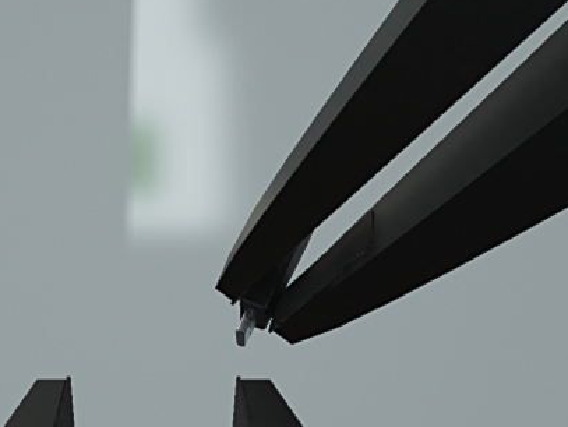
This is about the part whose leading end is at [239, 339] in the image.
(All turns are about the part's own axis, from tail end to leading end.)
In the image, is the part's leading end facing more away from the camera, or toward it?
Toward
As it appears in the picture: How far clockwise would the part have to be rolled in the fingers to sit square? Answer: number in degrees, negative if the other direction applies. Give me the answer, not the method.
29.5
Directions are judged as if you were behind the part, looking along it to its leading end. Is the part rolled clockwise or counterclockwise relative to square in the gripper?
Clockwise
